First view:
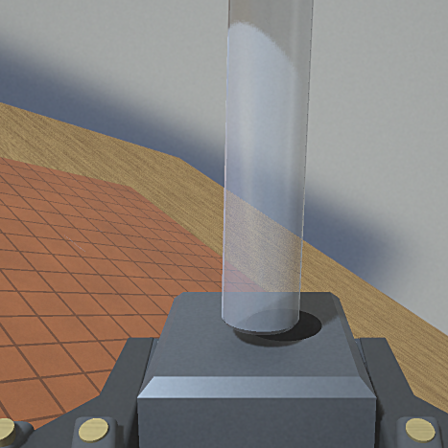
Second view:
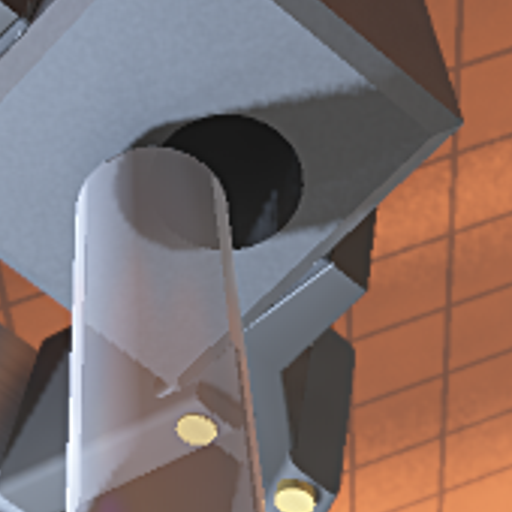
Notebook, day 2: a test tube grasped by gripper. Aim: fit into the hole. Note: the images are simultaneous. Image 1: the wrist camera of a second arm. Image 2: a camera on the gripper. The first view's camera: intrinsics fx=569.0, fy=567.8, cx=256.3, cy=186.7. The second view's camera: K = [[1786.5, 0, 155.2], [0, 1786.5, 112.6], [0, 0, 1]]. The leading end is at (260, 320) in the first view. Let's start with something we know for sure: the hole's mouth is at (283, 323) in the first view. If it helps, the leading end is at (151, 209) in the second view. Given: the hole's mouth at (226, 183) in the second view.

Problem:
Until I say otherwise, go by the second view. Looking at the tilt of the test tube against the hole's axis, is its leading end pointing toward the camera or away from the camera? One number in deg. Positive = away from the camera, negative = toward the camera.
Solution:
0
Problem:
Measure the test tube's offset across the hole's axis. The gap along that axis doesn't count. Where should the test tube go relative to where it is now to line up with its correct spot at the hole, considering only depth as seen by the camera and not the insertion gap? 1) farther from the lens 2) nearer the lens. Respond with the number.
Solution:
2
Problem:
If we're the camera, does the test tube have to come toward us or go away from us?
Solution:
toward us
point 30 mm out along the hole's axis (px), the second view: (233, 346)
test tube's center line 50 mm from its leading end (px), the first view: (269, 56)
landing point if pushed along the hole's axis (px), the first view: (260, 336)
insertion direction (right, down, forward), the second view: [0.02, -0.43, 0.90]
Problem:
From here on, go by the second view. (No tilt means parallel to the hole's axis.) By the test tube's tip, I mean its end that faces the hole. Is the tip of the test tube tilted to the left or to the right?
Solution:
The tip is tilted to the left.
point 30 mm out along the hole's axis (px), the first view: (285, 179)
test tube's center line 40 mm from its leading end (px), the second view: (162, 451)
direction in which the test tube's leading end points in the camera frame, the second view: [-0.02, -0.43, 0.90]
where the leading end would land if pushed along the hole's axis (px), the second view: (152, 193)
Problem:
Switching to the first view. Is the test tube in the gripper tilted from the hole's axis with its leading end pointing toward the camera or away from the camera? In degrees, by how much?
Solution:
toward, 1°
